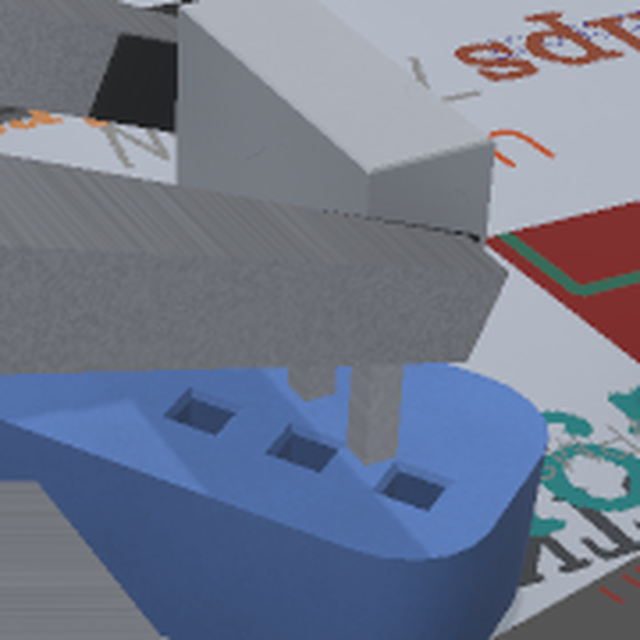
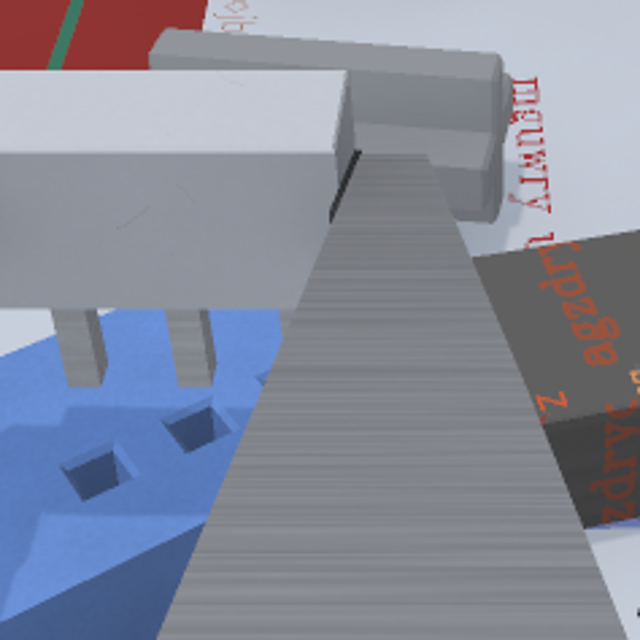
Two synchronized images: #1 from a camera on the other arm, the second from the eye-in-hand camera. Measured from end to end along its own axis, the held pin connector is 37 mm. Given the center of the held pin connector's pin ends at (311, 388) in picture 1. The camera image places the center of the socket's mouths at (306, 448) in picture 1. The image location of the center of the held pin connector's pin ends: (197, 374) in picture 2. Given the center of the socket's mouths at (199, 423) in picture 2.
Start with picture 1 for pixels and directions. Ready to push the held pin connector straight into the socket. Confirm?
Not yet. Swing the held pin connector's back end 4° right, pivoting on its bottom. Turn it 37° counterclockwise, as seen from its back end. Shift the held pin connector 1.2 mm away from the camera. Then guide it straight in.
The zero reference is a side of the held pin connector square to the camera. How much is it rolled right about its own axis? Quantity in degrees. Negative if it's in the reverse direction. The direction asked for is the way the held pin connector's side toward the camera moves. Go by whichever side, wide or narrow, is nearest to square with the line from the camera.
+31
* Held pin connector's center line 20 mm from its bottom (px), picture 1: (320, 222)
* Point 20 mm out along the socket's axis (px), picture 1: (329, 285)
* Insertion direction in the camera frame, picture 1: [-0.04, 0.85, 0.52]
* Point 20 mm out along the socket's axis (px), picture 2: (182, 284)
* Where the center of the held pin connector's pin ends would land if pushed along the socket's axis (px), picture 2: (204, 430)
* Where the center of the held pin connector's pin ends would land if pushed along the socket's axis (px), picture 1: (302, 453)
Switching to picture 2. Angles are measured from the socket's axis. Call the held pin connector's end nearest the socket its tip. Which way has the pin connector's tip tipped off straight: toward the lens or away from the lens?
Away from the lens, by 4°.
